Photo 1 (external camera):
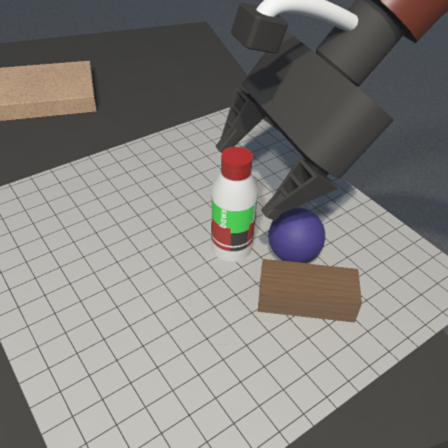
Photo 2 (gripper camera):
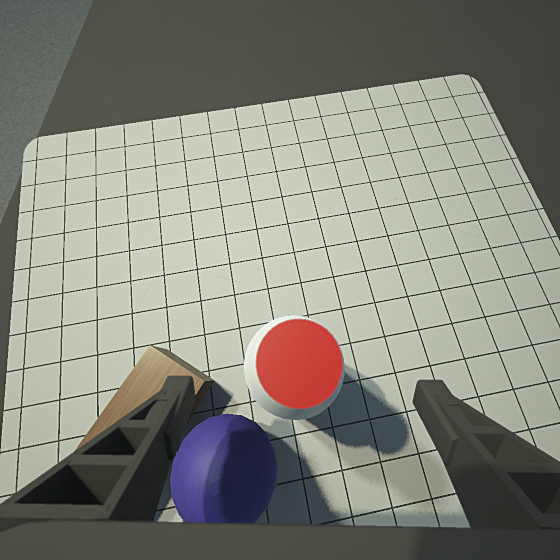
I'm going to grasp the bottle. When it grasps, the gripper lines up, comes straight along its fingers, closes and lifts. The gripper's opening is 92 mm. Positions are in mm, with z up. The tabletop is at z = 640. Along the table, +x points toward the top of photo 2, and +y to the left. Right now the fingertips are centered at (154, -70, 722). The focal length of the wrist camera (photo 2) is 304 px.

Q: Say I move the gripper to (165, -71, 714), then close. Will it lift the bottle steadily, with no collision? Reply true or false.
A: true

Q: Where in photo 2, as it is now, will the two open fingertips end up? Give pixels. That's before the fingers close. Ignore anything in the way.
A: (202, 362) and (404, 365)

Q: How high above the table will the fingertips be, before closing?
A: 74 mm

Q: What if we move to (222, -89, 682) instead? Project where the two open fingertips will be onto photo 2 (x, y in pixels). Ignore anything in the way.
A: (252, 268) and (403, 270)

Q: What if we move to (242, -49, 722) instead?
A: (168, 203) and (349, 206)

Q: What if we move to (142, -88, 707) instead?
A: (240, 416) and (442, 419)
